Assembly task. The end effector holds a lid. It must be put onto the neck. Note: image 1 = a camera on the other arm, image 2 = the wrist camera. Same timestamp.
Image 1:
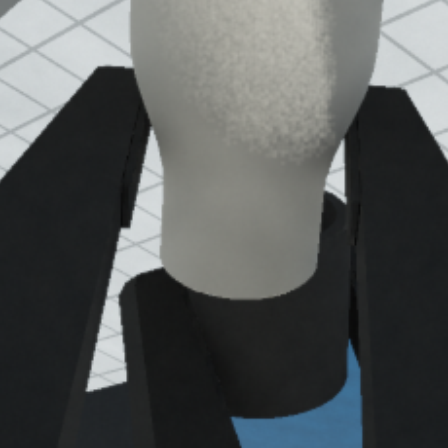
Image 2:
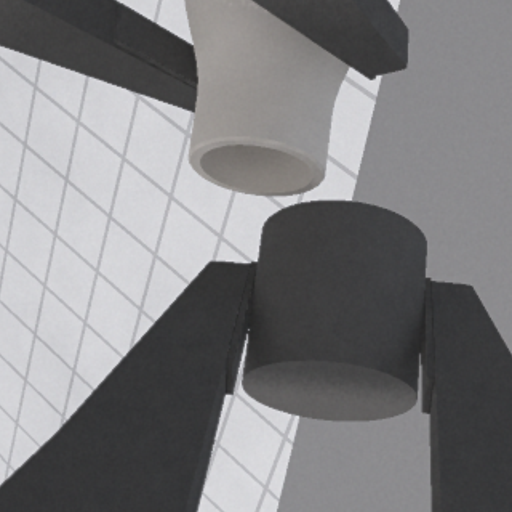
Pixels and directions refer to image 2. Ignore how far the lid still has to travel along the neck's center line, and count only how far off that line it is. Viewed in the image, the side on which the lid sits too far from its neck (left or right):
Right
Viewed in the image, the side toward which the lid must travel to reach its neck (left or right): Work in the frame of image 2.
Left
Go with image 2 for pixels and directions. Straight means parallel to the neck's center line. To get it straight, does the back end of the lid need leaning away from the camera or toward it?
Away from the camera
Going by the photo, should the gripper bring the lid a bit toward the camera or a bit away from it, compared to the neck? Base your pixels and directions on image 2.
A bit toward the camera, 14 mm.
